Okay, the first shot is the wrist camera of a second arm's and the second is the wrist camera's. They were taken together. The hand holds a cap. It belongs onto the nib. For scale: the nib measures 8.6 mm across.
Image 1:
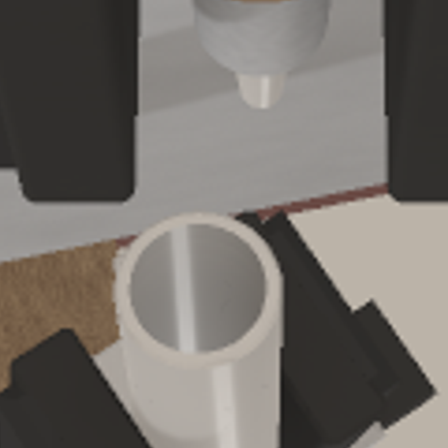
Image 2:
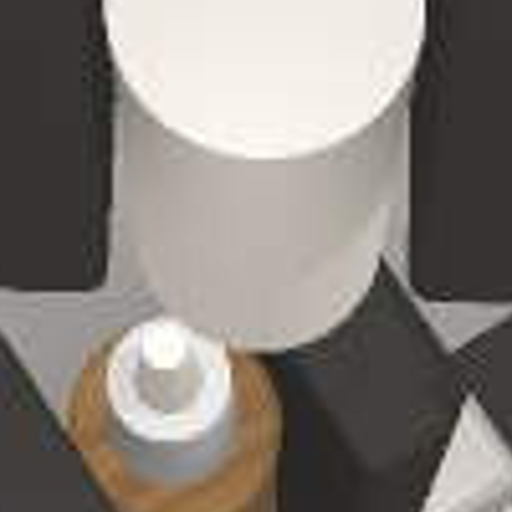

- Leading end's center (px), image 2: (259, 232)
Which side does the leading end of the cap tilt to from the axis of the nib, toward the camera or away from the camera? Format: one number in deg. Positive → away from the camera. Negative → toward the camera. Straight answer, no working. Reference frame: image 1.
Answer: 0
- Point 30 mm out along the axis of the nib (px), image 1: (261, 262)
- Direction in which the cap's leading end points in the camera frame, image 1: [0.00, -0.40, -0.92]
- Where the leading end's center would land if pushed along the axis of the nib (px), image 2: (256, 343)
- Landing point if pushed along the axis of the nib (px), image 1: (186, 129)
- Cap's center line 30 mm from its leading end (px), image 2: (263, 60)
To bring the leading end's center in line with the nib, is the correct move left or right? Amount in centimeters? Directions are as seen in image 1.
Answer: Right, 0.47 cm
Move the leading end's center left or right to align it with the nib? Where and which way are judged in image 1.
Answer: Right
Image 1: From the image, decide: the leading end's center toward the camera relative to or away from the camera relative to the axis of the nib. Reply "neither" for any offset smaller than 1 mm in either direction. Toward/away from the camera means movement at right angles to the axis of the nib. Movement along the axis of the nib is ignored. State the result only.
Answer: Toward
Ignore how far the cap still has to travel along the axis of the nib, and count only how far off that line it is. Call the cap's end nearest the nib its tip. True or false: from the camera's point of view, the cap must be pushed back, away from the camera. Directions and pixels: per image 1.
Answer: True
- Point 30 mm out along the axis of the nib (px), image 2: (151, 228)
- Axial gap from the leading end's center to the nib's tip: 2.81 cm
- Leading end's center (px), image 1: (198, 287)
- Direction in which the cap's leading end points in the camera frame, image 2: [0.01, 0.24, 0.97]
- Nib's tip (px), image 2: (165, 348)
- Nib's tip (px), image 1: (261, 89)
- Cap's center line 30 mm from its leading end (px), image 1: (207, 410)
